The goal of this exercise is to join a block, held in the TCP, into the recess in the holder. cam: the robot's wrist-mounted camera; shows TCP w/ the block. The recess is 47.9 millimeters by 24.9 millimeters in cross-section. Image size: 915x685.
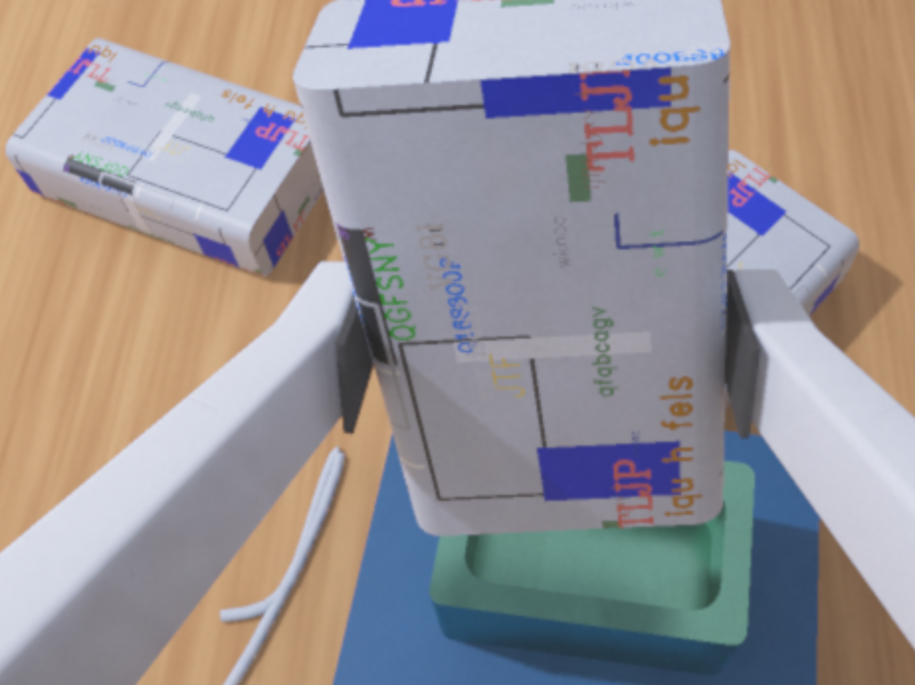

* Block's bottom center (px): (569, 470)
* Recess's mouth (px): (597, 530)
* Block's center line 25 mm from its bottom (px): (554, 352)
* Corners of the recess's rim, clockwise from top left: (483, 453), (727, 486), (719, 614), (459, 578)
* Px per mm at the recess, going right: 5.3
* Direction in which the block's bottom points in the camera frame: [0.07, 0.76, 0.65]
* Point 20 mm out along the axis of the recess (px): (603, 494)
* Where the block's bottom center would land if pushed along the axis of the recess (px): (563, 547)
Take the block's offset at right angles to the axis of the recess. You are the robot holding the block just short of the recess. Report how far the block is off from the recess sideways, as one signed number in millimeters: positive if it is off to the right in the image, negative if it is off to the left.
-5.9 mm
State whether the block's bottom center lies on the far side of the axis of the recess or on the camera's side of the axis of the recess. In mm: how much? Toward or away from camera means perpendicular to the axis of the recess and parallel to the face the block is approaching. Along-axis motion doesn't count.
4.0 mm to the camera's side
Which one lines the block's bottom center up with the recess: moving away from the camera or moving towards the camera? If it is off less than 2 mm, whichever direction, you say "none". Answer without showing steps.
Away
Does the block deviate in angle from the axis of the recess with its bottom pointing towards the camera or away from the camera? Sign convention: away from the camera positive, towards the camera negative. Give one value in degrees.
-19
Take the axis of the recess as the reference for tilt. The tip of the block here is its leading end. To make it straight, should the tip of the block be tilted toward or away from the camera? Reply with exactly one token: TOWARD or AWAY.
AWAY
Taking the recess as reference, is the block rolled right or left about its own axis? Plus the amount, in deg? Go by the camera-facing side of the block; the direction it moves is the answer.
8° right
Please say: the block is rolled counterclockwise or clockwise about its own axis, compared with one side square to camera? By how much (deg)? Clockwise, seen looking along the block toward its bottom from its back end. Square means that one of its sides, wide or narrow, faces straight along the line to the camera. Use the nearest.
6° clockwise
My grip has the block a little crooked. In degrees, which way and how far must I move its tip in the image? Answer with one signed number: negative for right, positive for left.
9°
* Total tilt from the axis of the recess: 21°
